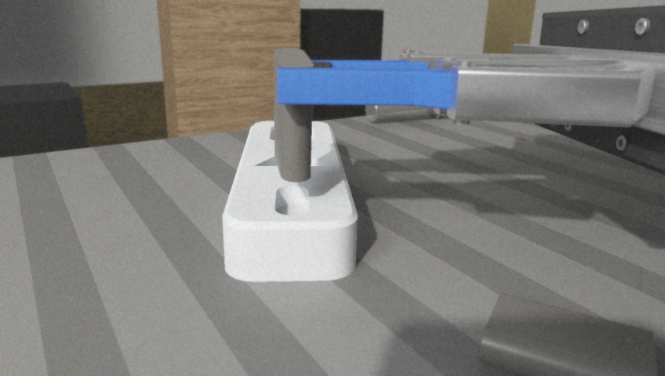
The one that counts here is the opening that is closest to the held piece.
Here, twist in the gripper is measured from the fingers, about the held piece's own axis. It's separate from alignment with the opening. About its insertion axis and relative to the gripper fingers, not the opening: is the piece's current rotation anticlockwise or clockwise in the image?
anticlockwise
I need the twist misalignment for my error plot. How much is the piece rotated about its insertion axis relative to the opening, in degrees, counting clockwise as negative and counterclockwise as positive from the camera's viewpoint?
9°
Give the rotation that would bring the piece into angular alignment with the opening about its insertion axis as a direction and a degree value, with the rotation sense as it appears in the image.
clockwise 9 deg
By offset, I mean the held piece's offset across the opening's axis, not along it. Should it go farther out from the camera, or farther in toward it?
Farther in toward the camera, 3 mm.
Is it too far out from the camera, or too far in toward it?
Too far out from the camera, 3 mm.
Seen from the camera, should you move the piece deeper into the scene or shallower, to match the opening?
Shallower
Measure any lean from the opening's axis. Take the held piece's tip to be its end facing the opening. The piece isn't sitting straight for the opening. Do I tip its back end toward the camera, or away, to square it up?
Away
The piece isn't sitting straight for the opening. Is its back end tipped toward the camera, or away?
Toward
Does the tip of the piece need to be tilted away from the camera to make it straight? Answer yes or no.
no
